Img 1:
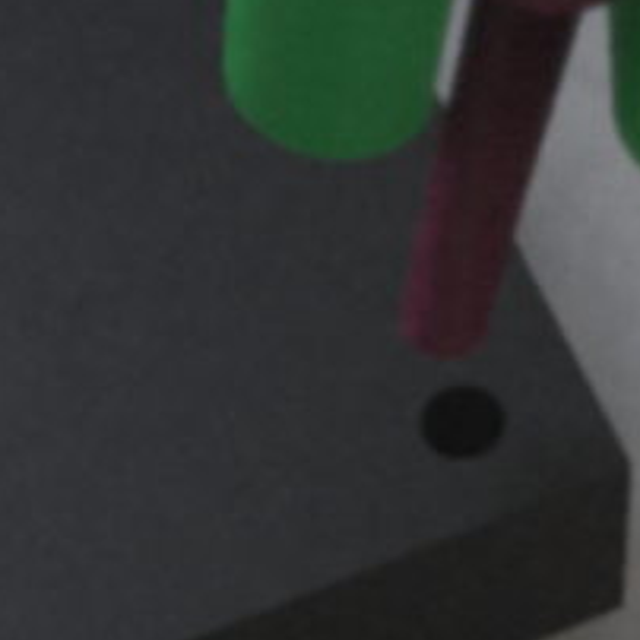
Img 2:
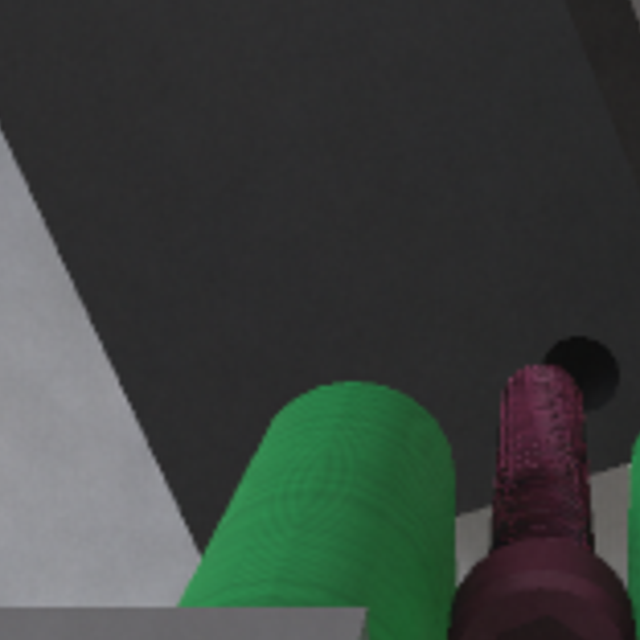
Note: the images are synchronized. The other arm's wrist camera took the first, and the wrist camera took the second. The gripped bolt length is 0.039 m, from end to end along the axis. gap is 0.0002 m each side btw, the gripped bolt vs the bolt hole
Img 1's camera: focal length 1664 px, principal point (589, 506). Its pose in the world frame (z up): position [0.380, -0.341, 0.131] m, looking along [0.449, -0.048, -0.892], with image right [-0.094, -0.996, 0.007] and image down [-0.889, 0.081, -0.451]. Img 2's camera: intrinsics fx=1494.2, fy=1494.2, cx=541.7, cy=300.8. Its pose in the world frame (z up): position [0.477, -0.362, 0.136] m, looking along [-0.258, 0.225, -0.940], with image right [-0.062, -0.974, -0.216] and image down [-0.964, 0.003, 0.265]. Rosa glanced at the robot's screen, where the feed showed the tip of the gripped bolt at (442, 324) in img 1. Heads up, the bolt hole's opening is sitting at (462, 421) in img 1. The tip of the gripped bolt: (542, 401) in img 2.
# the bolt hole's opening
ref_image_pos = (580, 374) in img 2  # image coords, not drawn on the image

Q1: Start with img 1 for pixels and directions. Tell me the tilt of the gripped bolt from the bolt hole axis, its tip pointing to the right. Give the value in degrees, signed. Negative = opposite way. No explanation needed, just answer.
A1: -12.5

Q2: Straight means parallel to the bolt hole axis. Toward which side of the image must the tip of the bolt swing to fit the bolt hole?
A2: Right

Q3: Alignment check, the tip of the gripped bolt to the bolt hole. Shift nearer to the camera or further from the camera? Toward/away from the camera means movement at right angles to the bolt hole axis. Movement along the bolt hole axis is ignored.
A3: nearer

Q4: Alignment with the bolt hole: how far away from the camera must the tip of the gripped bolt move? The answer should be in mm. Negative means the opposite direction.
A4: -1
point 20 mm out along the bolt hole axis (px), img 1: (443, 261)
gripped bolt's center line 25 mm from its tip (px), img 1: (509, 72)
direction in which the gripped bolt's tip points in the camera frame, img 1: [-0.22, 0.46, 0.86]
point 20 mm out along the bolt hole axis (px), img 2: (522, 468)
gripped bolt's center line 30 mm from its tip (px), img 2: (542, 585)
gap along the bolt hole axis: 11 mm
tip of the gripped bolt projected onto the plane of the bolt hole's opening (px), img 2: (571, 356)
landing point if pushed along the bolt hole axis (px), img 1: (452, 405)
